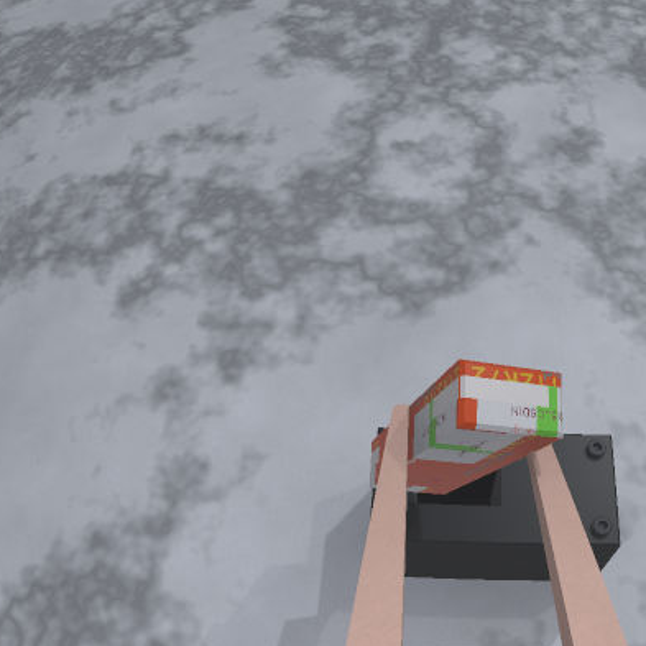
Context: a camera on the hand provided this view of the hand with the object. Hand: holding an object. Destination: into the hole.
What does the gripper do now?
Swing the object's back end 17.5 degrees left and 13.0 degrees to the far side, pivoting on its tip. Roll it 2.6 degrees clockwise, as seen from its back end. Shift the object 14.3 mm right and 4.5 mm to the far side. Then push it straight in.
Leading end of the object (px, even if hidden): (407, 468)
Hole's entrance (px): (458, 477)
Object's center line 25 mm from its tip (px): (436, 449)
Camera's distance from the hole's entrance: 21.0 cm
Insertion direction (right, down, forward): [0.00, 0.58, 0.81]
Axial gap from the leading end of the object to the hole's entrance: 15.1 mm
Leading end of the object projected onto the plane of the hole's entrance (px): (408, 490)
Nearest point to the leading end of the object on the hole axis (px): (460, 455)
